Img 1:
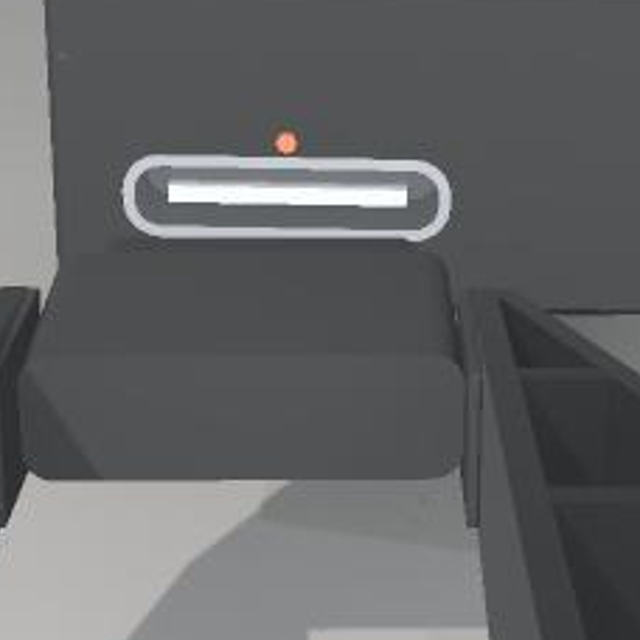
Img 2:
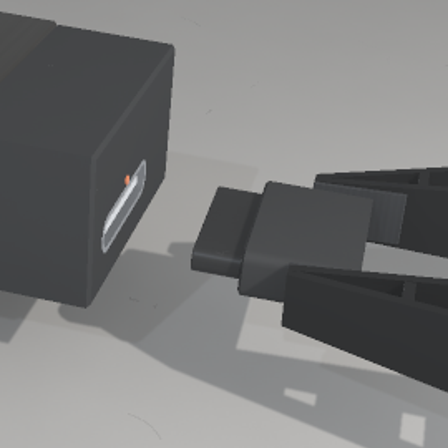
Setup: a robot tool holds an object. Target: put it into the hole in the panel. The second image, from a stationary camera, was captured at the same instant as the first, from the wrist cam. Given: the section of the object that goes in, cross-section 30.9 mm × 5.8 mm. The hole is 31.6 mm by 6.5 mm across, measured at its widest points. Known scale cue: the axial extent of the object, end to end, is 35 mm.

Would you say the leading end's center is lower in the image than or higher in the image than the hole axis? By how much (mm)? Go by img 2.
1.3 mm lower
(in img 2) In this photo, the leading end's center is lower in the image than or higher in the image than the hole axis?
Lower
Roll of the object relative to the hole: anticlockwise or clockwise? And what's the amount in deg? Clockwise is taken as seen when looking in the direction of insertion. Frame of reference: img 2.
1° anticlockwise
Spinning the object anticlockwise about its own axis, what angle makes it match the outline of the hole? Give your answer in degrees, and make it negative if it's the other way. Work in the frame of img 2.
-1
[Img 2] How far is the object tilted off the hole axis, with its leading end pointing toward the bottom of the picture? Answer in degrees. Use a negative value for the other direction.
1
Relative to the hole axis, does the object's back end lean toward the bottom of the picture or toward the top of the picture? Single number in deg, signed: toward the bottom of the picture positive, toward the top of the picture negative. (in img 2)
-1
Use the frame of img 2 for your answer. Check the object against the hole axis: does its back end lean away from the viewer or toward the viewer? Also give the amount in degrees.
2° away
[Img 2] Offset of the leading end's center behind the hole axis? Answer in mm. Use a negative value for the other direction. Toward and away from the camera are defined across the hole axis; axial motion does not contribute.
-1.1
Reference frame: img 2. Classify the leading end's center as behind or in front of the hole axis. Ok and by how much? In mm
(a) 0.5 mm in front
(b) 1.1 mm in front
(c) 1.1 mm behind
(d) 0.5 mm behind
b
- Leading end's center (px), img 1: (258, 265)
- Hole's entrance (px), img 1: (286, 198)
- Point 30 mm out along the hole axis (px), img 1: (267, 302)
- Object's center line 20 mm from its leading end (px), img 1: (250, 346)
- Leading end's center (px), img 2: (205, 226)
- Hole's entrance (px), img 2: (125, 204)
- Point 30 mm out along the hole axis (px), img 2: (257, 230)
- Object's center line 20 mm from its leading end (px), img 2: (295, 243)
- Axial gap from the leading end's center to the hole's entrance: 18.6 mm
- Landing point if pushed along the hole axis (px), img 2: (122, 210)
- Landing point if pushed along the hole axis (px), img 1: (271, 203)
